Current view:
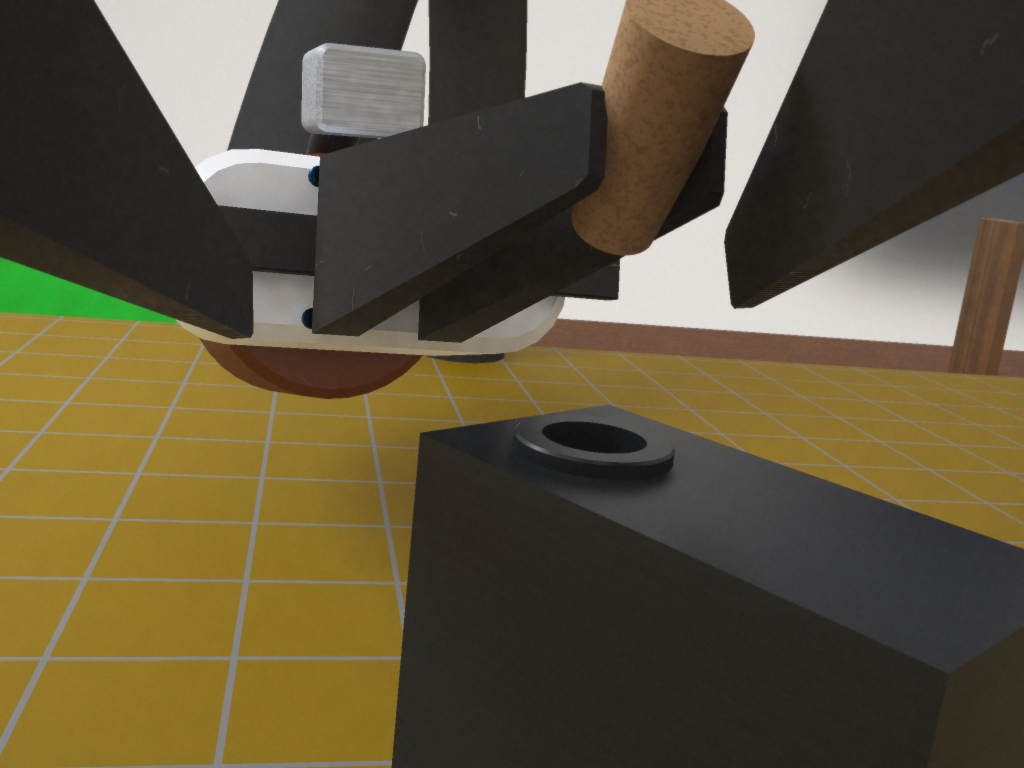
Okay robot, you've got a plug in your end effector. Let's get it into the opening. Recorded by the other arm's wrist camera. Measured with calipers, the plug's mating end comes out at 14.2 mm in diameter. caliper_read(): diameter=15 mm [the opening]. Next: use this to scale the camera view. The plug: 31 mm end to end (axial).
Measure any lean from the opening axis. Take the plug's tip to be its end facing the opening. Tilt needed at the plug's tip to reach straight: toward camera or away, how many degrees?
Toward, 34°

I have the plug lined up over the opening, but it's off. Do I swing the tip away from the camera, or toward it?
Toward the camera.
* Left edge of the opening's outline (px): (542, 429)
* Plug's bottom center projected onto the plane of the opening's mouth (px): (586, 437)

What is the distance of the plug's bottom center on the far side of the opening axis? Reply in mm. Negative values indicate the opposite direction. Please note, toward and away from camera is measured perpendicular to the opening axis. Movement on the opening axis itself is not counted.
-0.8

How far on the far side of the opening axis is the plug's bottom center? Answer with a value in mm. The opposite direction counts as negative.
-0.8
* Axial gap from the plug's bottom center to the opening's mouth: 29.6 mm

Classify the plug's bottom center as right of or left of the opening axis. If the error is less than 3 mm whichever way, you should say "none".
none

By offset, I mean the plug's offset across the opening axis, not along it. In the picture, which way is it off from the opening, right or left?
left

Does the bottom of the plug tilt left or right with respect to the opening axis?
Left

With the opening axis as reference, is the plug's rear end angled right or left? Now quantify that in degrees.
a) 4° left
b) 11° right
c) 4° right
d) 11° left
b
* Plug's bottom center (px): (612, 226)
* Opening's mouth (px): (594, 436)
